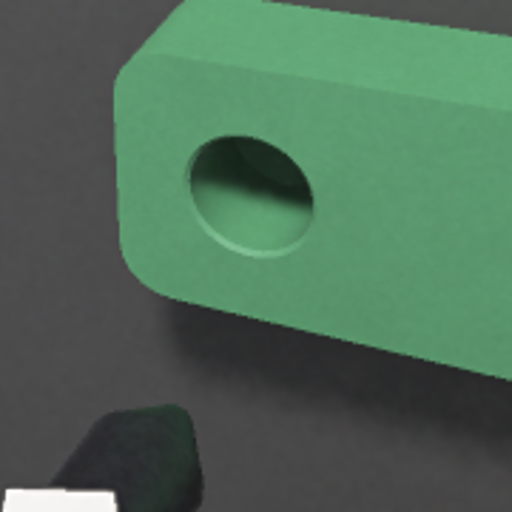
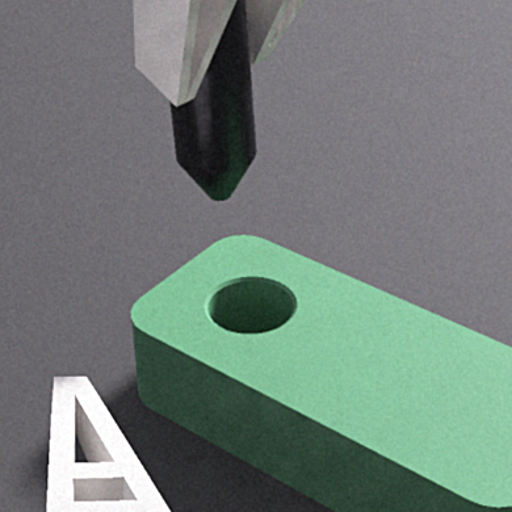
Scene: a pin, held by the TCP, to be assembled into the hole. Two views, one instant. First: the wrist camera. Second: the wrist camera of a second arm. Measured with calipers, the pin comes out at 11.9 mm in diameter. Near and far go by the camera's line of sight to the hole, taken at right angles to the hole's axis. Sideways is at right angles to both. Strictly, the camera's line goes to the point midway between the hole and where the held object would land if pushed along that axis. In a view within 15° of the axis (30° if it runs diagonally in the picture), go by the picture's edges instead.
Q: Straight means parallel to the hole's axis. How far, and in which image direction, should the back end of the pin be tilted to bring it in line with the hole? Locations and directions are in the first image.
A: 3° to the right

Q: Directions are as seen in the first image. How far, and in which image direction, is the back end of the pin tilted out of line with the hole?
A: 3° to the left

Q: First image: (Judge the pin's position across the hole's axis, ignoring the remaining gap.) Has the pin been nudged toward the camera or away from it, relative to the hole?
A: Away from it
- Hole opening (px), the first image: (248, 197)
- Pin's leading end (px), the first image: (176, 418)
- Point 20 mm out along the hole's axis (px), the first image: (183, 301)
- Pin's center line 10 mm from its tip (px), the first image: (130, 487)
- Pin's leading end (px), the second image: (220, 195)
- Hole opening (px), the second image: (250, 304)
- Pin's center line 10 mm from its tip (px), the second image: (214, 136)
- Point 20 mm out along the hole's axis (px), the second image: (247, 203)
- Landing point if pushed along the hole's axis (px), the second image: (226, 334)
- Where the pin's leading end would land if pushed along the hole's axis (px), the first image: (264, 264)

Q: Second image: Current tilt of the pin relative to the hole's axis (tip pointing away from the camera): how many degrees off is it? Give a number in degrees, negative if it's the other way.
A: -2

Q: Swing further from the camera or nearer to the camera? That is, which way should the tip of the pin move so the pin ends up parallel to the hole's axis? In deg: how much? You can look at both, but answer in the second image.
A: 2 degrees further
